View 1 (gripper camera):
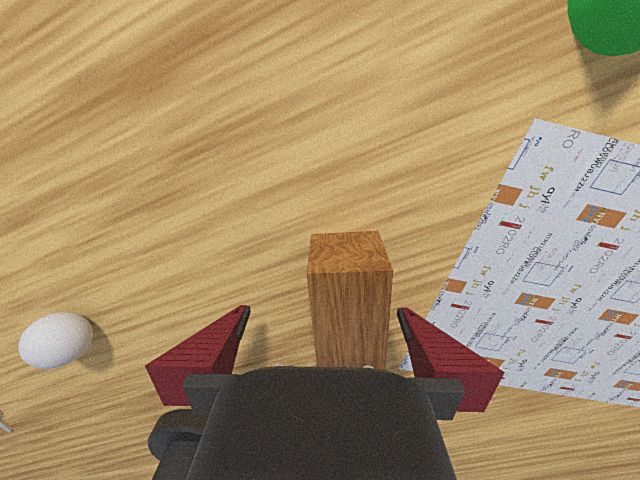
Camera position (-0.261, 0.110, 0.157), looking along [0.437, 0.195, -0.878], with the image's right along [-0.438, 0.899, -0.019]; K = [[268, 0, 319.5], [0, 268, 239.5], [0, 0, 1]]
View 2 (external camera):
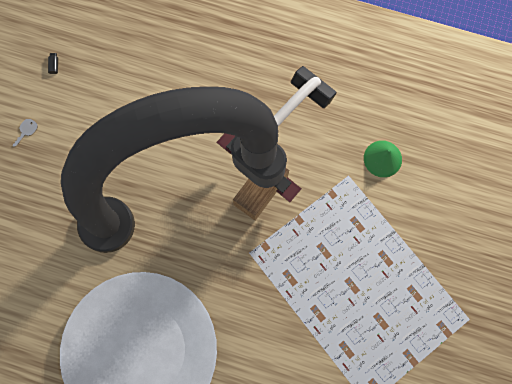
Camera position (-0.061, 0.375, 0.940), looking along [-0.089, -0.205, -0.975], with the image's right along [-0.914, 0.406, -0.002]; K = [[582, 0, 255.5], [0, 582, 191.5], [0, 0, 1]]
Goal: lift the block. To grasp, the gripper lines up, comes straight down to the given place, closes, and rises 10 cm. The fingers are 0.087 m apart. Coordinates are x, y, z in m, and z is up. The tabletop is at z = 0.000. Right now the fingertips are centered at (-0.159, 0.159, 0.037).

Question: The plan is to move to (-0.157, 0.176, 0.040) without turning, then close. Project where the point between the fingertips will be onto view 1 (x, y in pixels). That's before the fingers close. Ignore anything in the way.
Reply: (347, 325)

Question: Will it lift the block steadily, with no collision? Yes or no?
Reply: Yes

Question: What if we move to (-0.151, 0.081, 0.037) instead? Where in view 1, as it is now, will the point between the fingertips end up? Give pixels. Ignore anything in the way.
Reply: (189, 270)

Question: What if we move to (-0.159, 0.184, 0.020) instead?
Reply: (356, 303)

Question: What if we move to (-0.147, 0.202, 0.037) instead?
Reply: (373, 345)

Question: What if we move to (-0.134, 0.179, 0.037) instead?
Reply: (333, 345)
